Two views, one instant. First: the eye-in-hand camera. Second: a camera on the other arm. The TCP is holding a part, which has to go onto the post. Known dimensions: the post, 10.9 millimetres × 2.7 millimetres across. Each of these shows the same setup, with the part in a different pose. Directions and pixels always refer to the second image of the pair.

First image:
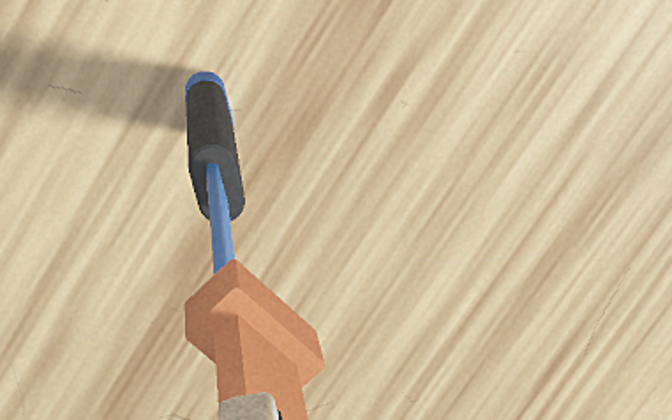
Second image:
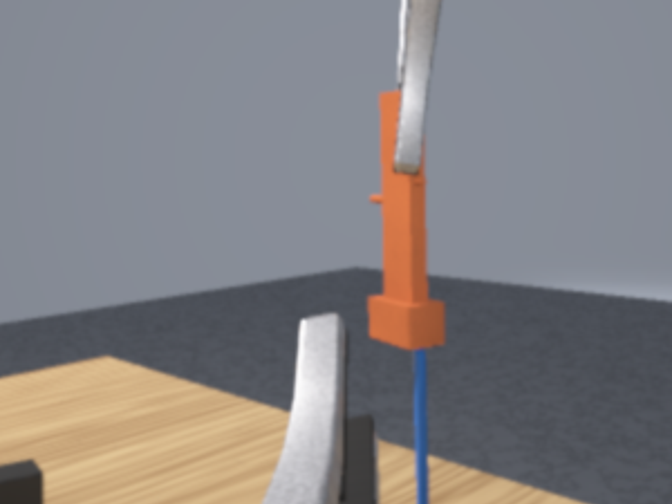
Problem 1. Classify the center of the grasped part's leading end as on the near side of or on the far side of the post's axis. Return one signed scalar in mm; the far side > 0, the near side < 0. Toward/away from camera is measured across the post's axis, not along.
-0.4
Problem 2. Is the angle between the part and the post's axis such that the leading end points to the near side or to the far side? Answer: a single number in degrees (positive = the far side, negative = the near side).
0
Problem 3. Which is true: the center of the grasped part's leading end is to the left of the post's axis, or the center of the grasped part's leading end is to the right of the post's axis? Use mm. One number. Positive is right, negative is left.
-3.4
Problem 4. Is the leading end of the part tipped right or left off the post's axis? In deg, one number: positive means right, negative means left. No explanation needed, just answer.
0
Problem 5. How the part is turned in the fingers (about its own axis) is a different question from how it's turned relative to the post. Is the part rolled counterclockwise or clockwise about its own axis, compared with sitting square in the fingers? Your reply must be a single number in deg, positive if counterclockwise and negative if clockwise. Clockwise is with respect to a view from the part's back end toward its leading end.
+30
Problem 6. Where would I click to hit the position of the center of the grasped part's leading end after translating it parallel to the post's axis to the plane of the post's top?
(406,347)

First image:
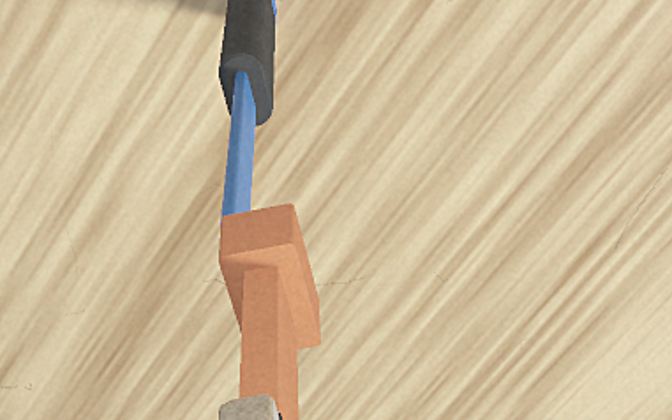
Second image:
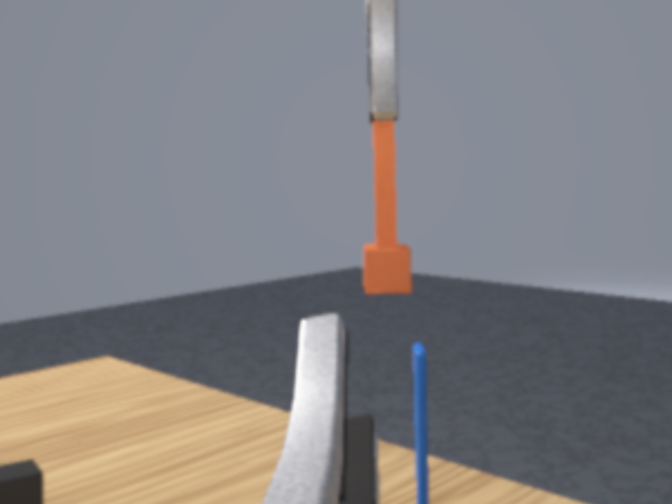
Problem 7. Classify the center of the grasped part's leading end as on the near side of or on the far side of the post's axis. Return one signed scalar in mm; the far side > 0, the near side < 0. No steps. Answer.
-7.5
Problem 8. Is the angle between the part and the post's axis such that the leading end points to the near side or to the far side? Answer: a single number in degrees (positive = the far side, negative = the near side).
-2
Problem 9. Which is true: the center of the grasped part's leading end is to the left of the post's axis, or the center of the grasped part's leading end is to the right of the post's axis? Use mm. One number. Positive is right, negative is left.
-8.1
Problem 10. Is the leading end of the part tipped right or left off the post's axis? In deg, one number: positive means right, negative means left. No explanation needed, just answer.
0
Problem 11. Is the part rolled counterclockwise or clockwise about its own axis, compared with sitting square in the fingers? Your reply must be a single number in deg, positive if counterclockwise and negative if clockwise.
0
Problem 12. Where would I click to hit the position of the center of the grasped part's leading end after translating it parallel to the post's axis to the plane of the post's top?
(388,354)

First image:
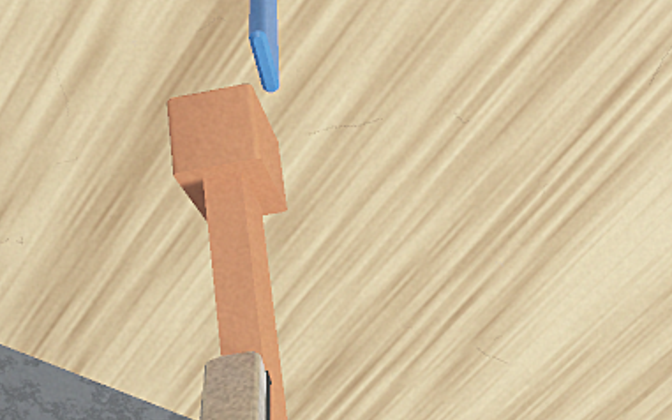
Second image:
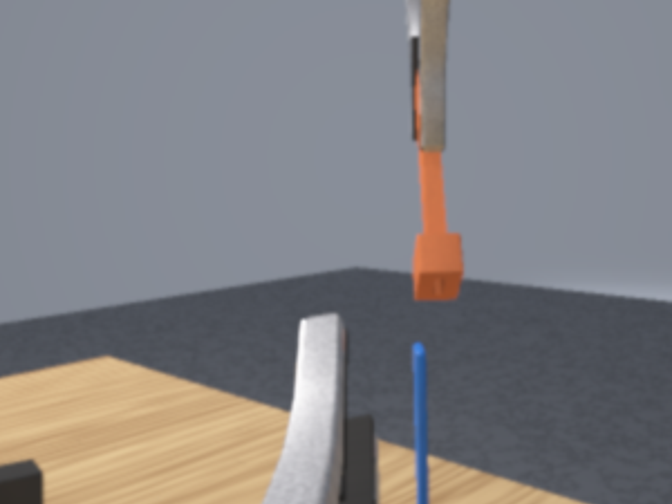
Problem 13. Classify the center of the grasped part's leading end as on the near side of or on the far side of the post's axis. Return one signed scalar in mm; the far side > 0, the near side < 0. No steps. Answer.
-1.4
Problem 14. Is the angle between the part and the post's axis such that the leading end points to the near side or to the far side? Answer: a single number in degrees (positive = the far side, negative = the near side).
-30
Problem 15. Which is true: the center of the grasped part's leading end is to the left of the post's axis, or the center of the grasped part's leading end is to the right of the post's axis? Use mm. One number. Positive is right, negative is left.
+5.4
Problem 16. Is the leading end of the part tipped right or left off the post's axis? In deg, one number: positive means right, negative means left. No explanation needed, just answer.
+2
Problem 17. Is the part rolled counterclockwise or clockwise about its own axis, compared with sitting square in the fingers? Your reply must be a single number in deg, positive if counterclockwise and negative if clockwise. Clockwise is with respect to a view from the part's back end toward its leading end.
0
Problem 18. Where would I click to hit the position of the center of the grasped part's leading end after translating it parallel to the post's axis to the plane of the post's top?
(439,348)
